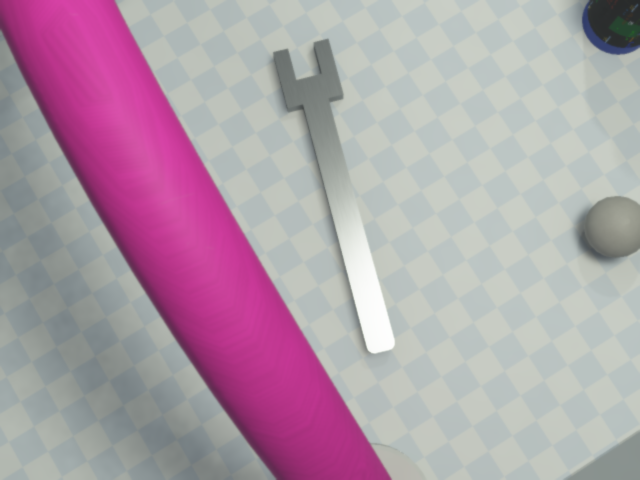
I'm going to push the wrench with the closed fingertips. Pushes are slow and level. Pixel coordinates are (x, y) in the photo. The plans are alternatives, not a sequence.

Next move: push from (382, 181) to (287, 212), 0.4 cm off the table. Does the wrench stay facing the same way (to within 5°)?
No

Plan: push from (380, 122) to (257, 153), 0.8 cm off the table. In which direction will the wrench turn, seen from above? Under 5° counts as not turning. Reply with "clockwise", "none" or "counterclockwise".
counterclockwise

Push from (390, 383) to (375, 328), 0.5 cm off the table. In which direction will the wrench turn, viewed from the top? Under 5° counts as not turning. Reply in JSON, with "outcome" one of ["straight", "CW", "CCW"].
{"outcome": "straight"}

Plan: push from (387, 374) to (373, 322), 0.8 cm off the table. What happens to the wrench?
It slides along with almost no turn.

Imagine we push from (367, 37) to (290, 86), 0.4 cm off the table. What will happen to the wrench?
It slides, and turns counterclockwise by about 20° (seen from above).

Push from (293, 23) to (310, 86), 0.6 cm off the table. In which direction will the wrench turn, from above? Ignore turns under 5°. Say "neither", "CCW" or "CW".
neither

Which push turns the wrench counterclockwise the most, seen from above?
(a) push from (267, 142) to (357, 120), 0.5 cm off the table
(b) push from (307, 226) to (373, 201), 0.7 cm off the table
(b)
